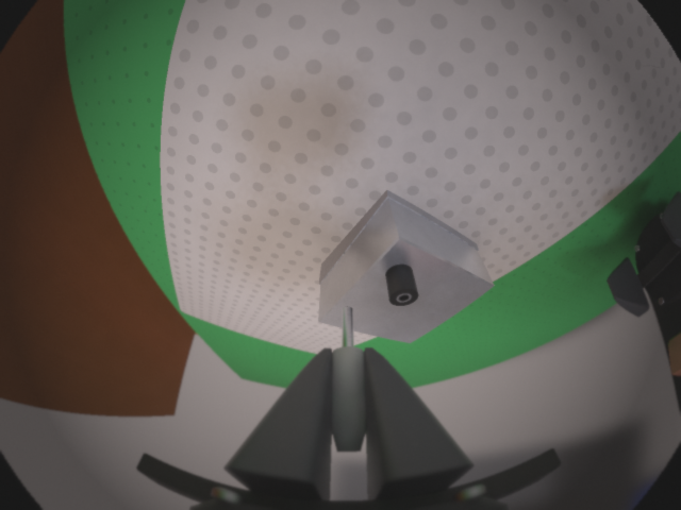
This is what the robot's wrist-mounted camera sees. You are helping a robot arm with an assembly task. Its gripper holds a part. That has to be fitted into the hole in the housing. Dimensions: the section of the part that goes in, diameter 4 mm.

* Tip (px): (347, 308)
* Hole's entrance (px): (403, 297)
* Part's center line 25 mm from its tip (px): (348, 372)
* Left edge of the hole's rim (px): (398, 298)
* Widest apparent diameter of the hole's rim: 11 px
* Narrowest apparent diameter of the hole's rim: 6 px
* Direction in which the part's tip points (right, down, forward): [0.01, -0.70, 0.72]
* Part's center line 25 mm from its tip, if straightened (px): (348, 372)
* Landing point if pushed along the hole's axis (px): (347, 300)
